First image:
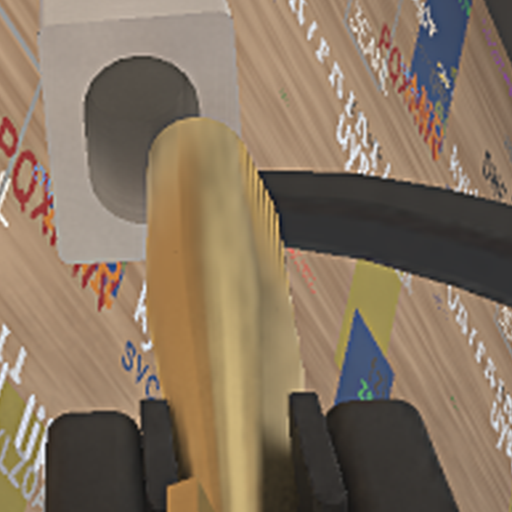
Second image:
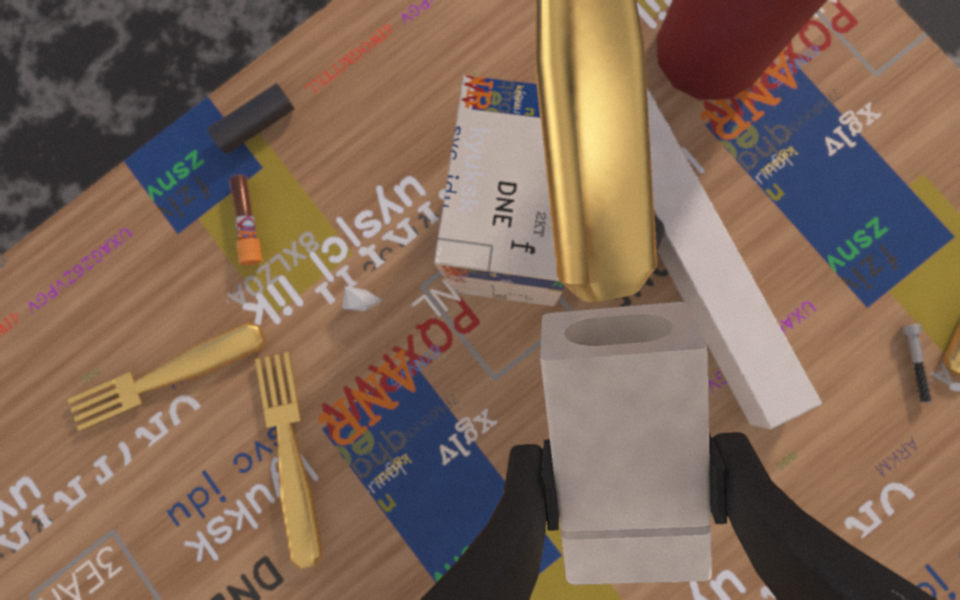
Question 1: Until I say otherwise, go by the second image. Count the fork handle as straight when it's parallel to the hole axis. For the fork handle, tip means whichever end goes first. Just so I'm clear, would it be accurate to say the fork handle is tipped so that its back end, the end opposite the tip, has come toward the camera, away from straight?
No
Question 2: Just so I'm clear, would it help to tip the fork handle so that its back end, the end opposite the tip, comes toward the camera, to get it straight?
Yes
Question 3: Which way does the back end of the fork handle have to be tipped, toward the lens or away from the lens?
Toward the lens
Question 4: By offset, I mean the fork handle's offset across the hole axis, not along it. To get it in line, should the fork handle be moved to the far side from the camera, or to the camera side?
To the far side from the camera, 6.5 mm.
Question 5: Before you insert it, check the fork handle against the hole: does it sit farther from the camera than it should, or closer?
Closer
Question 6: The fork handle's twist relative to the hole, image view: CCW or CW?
CCW
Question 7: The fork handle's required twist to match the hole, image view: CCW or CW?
CW
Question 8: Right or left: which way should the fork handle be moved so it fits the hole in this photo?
right
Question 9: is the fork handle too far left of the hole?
yes
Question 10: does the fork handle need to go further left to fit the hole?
no
